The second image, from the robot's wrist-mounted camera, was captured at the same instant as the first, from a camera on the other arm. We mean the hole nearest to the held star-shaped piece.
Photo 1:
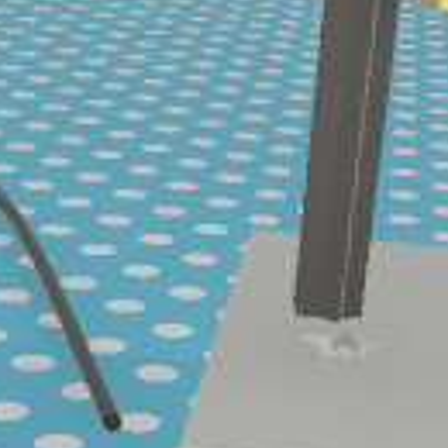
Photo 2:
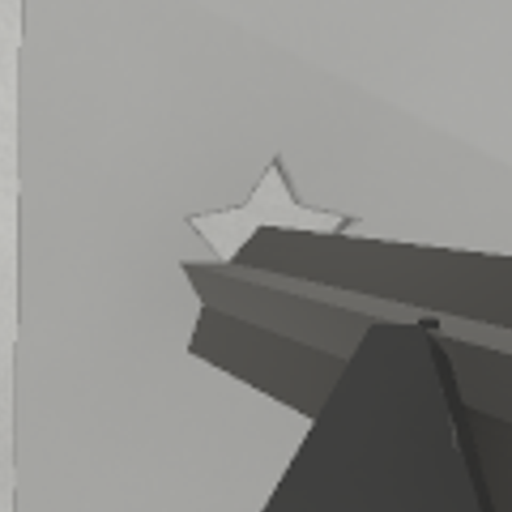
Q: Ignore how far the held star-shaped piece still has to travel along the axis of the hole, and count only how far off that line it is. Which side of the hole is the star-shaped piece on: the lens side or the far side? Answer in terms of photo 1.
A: the lens side
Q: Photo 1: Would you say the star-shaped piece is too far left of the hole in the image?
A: Yes
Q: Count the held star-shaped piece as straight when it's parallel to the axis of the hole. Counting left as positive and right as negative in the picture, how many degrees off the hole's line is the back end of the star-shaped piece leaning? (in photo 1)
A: -3°
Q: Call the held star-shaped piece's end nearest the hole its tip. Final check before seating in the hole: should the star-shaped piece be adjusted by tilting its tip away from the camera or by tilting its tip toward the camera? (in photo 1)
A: It should be adjusted by tilting its tip 6° away from the camera.
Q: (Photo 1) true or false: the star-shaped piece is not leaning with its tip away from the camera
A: true
